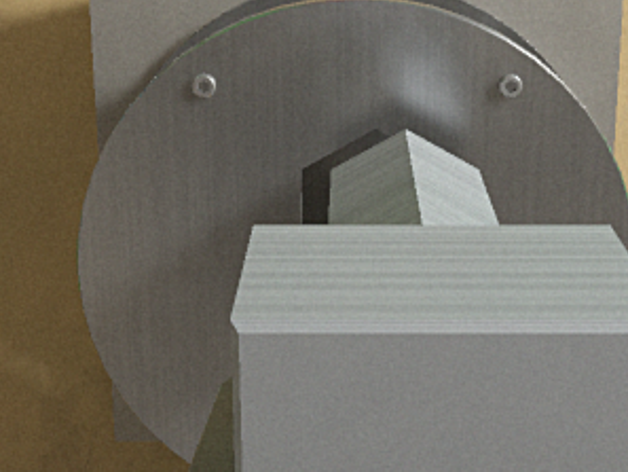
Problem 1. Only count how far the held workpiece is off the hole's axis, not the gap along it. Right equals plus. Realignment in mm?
-6 mm
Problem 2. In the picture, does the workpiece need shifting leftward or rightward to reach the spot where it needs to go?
It needs shifting leftward.
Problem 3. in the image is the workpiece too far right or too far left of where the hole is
too far right
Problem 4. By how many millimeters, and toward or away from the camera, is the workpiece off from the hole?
5 mm toward the camera.
